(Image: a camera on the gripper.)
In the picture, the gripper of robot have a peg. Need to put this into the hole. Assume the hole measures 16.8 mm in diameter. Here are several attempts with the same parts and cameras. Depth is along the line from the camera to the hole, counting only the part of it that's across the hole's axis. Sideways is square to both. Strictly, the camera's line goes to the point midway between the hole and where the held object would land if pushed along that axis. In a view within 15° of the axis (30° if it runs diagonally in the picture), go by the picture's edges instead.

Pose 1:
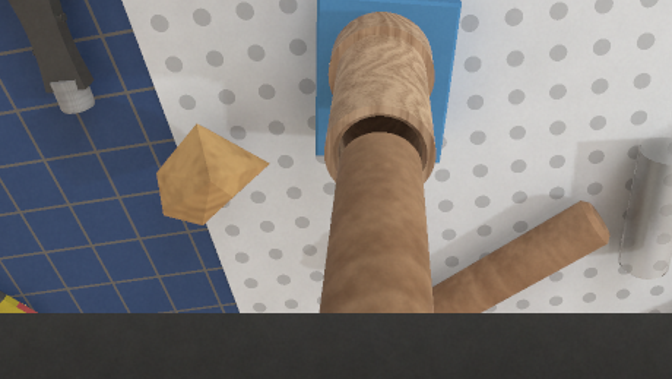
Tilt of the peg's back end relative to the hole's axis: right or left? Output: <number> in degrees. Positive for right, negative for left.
0

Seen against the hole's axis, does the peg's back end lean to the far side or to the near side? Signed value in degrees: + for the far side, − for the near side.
0

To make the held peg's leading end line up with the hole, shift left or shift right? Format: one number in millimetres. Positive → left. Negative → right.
0.0

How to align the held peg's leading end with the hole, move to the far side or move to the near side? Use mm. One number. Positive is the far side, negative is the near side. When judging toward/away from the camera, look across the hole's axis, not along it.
-0.3

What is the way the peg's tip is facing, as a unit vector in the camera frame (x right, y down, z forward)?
[0.00, -0.56, 0.83]

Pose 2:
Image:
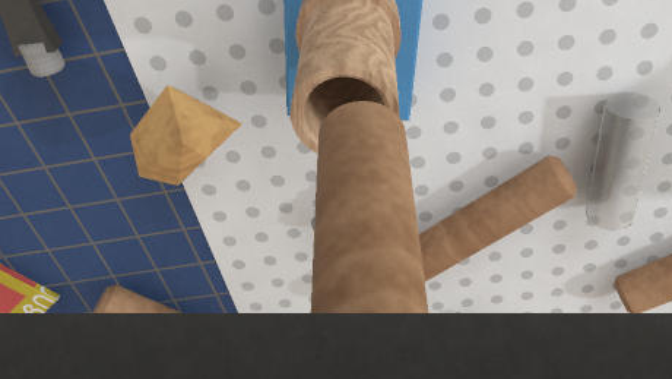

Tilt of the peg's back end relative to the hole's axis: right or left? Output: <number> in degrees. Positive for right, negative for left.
+2

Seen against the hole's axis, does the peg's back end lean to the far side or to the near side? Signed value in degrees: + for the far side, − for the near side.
+3

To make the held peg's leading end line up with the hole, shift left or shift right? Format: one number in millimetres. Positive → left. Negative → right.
+3.4

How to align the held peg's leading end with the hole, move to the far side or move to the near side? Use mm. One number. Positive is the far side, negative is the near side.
+3.3

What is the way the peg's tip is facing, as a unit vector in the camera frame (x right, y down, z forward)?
[-0.05, -0.67, 0.74]

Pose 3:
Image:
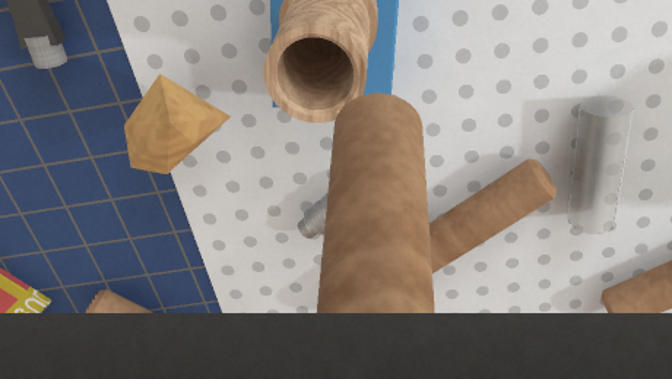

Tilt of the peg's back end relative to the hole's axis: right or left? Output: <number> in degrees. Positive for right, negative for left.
+2

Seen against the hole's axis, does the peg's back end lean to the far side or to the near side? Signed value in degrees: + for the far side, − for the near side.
+12

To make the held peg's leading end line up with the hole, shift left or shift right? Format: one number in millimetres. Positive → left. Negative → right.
+13.8

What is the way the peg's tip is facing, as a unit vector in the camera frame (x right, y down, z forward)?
[0.00, -0.70, 0.72]

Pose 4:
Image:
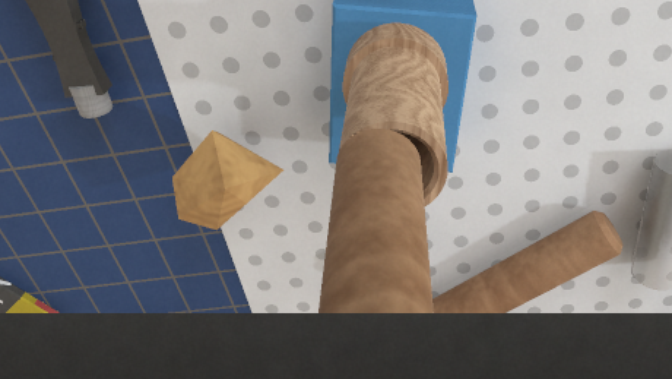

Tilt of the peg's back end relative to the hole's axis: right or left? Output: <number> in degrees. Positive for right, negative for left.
+2

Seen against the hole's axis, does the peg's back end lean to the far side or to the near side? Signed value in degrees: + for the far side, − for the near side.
0

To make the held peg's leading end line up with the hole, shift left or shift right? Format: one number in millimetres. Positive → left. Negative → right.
-2.8

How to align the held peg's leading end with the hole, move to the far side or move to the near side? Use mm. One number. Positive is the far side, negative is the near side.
+3.3

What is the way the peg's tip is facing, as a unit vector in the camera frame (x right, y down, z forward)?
[0.00, -0.57, 0.82]

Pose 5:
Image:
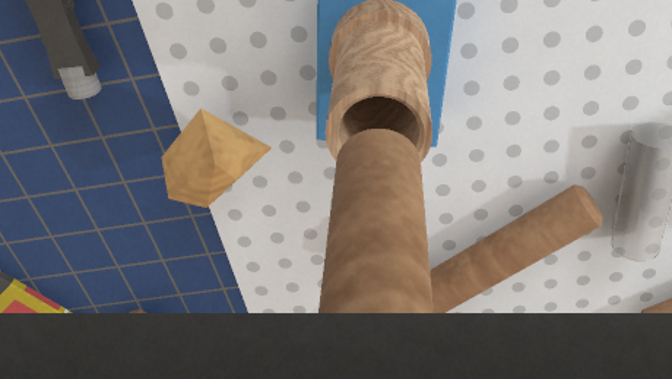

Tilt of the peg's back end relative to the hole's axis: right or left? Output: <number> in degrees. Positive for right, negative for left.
0

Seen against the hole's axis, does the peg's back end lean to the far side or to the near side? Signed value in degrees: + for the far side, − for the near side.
0

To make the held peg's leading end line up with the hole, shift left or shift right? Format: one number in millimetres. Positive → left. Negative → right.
0.0

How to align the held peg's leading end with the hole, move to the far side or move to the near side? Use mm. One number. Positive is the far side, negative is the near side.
0.0

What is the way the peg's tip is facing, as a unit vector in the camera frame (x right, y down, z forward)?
[0.00, -0.57, 0.82]

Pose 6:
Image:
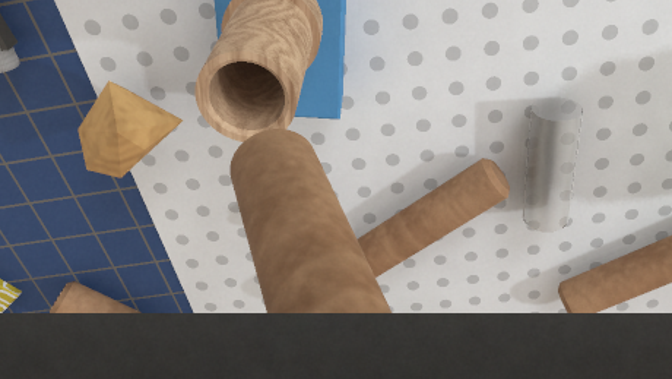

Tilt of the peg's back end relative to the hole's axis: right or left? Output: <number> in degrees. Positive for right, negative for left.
+18

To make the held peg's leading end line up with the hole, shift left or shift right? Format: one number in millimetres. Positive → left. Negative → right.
+8.8

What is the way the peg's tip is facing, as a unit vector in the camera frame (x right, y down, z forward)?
[-0.33, -0.56, 0.76]

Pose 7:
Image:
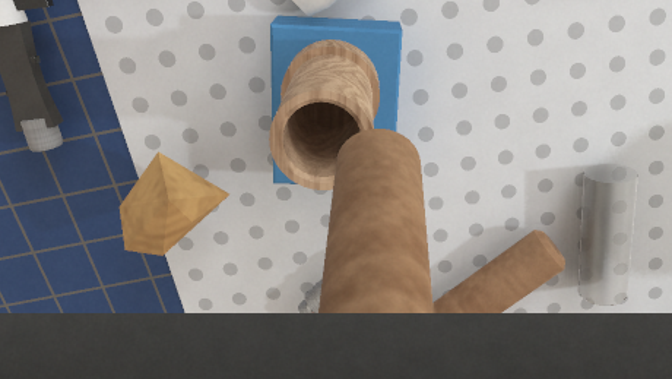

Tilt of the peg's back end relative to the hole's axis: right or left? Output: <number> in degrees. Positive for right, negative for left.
-1

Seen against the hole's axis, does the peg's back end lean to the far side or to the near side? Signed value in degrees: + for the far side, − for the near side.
+11

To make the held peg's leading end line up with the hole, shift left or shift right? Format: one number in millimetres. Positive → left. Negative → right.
+11.7

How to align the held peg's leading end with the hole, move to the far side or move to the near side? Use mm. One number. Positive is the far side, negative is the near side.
+1.3

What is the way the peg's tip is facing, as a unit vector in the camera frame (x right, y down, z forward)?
[0.00, -0.57, 0.82]

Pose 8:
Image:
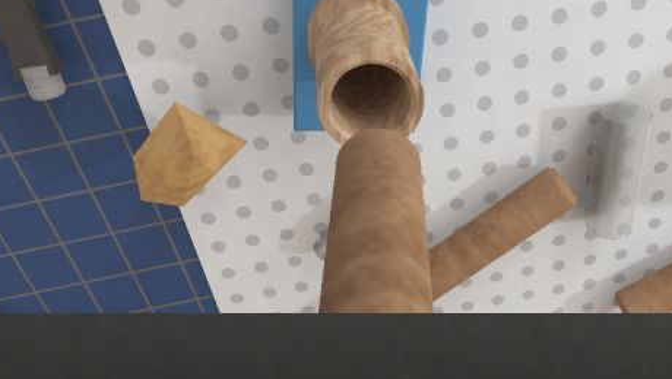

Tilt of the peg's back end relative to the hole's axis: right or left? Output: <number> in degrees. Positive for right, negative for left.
-6

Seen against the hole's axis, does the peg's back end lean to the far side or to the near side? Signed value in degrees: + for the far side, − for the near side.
+2

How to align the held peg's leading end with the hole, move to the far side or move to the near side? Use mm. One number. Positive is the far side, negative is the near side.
-6.0

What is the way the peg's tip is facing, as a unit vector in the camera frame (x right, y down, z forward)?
[0.00, -0.57, 0.82]
